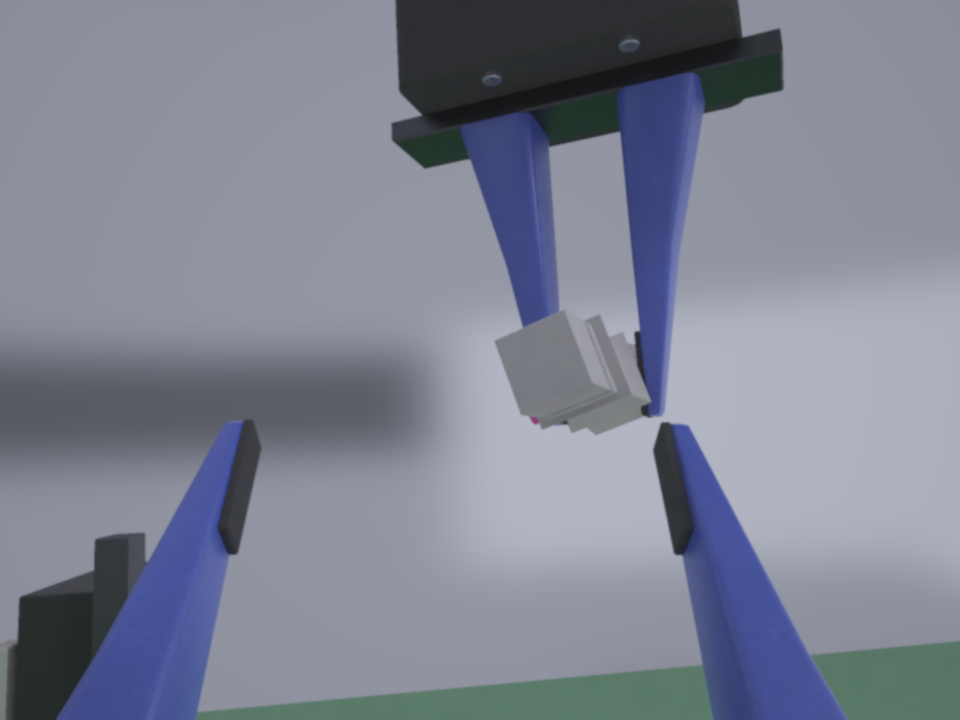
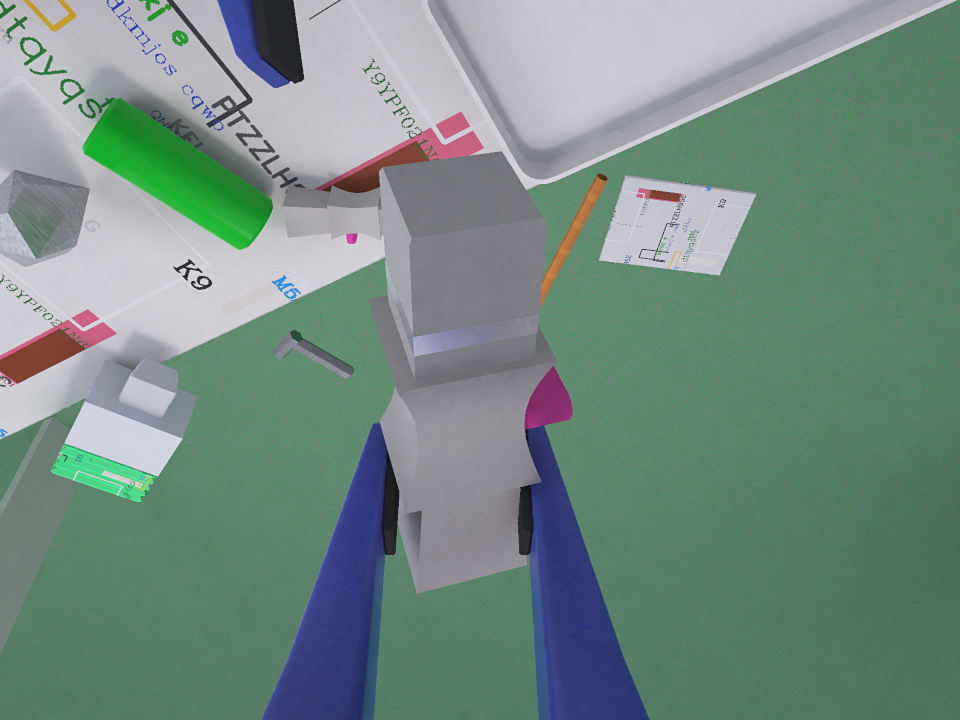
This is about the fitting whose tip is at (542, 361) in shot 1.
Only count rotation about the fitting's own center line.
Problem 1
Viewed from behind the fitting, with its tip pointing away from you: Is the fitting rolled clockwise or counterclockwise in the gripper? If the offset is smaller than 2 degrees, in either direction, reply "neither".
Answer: clockwise
